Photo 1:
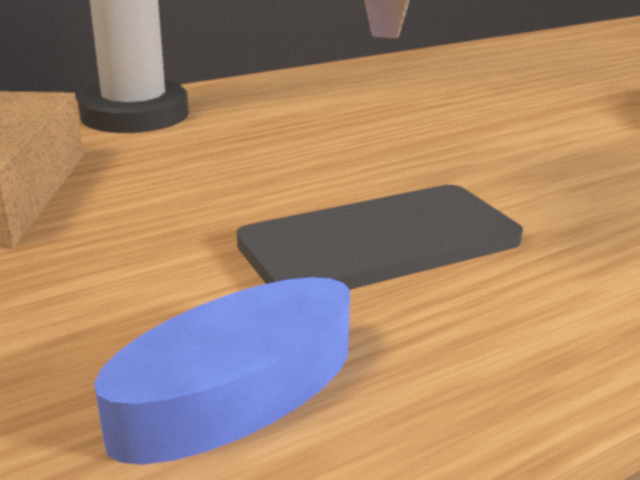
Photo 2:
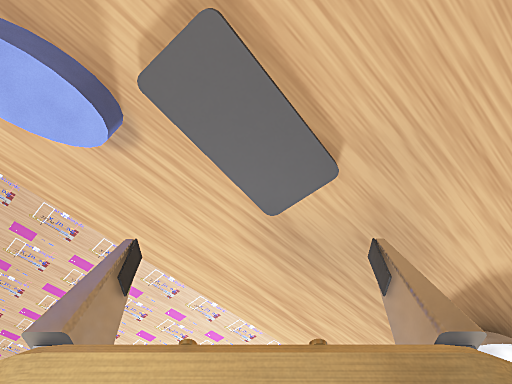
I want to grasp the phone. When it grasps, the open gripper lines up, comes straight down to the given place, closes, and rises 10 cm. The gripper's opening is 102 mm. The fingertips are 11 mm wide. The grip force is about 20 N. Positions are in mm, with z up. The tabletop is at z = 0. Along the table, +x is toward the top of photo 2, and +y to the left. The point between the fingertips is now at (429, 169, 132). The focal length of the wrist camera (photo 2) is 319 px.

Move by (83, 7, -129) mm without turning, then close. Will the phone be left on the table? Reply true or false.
true

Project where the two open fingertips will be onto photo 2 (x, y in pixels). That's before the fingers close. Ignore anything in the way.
(164, 10) and (325, 9)

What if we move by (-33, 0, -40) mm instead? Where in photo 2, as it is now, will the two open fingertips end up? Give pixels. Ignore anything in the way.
(171, 241) and (339, 241)

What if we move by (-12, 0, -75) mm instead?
(178, 181) and (332, 180)

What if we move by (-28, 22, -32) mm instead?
(129, 243) and (305, 243)

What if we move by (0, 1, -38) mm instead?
(159, 198) and (346, 198)
